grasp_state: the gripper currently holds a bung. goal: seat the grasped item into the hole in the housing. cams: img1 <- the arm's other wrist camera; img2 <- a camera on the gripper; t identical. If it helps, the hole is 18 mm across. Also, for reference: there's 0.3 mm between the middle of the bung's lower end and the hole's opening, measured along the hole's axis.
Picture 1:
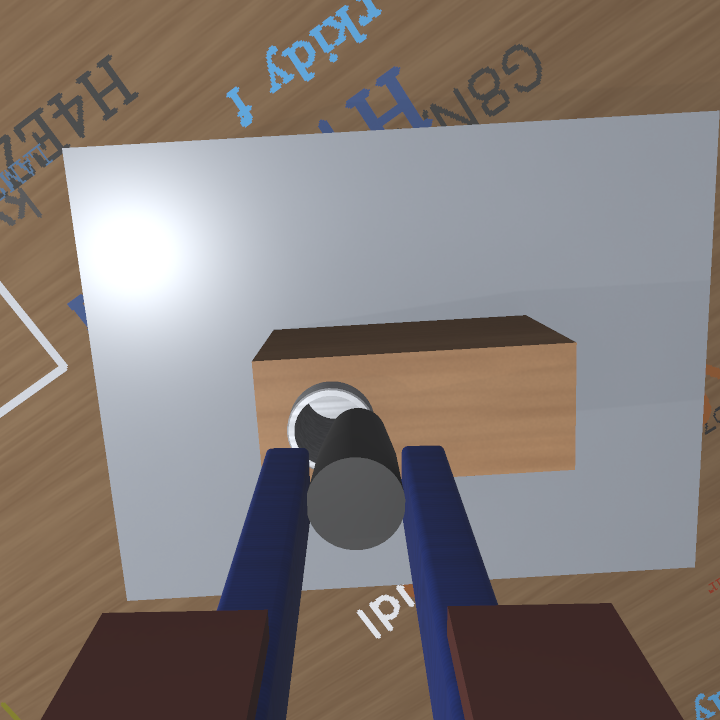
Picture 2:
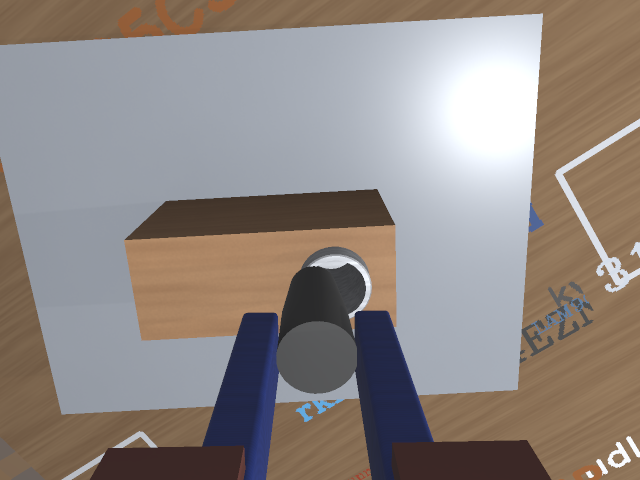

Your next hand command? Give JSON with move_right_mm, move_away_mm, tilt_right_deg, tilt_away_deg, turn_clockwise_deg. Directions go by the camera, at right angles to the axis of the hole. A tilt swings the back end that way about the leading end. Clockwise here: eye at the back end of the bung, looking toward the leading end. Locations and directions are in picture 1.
{"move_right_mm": -6.5, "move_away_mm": -0.5, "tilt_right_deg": 1, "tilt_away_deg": 0, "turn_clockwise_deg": 0}
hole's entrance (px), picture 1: [331, 431]
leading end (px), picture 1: [358, 434]
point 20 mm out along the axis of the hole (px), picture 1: [328, 461]
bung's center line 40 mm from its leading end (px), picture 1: [355, 504]
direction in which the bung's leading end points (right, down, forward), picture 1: [0.01, -0.21, 0.98]
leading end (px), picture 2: [313, 287]
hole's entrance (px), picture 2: [335, 289]
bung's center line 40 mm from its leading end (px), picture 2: [317, 358]
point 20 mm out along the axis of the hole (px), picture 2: [338, 320]
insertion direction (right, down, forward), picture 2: [-0.01, -0.31, 0.95]
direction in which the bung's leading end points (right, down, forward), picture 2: [-0.03, -0.31, 0.95]
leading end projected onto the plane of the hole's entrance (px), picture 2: [313, 287]
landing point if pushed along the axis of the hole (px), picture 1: [358, 434]
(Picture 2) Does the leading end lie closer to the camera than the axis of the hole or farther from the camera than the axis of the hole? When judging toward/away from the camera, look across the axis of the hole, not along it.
closer
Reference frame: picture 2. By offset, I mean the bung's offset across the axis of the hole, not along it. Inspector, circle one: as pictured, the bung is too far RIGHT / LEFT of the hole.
Left
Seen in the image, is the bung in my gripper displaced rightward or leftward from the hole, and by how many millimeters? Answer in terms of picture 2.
Leftward, 6.5 mm
